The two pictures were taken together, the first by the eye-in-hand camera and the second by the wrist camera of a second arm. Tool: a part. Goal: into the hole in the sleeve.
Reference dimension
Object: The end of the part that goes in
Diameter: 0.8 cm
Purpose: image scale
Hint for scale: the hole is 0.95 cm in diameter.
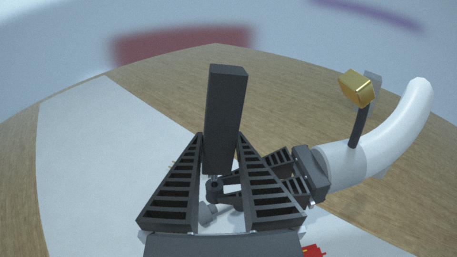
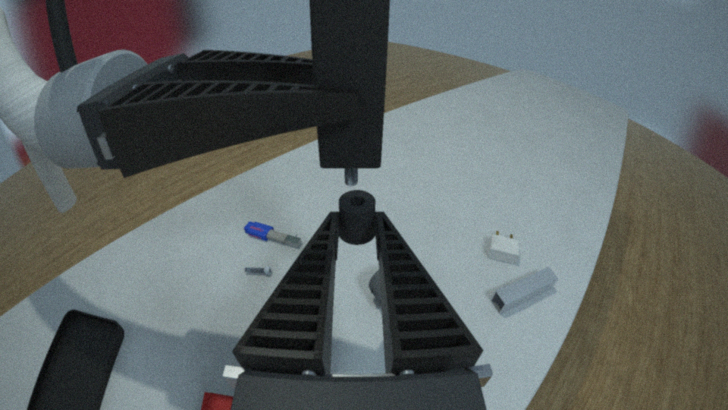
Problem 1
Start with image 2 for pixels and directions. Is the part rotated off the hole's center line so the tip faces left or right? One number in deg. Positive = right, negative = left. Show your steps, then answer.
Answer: Tip at (351, 182)
50 mm back along its center line: (350, 106)
If it were straight, that would be at (350, 101)
The difference has a component of 0.0 px right
At about 2.01 px/mm, that's 0.0 / 2.01 = 0.0 mm
Its rear end leans asin(0.0 / 50) = 0° that way
So: 0
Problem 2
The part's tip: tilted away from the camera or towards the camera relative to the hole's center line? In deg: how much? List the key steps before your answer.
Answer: If it were straight, the part would be seen about 55° from end-on
It's seen about 48° from end-on
Its rear end leans 55 - 48 = 7° towards the camera, so its tip points away from the camera
So: 7 deg away
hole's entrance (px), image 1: (214, 184)
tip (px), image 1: (213, 179)
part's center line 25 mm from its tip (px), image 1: (215, 163)
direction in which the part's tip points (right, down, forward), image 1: [-0.13, 0.84, 0.53]
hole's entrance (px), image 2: (357, 200)
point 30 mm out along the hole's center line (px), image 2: (357, 158)
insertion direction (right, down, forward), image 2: [-0.02, 0.77, 0.64]
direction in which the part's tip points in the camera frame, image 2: [-0.02, 0.69, 0.73]
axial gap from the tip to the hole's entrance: 14.0 mm
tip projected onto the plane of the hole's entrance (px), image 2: (351, 200)
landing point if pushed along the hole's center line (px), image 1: (214, 186)
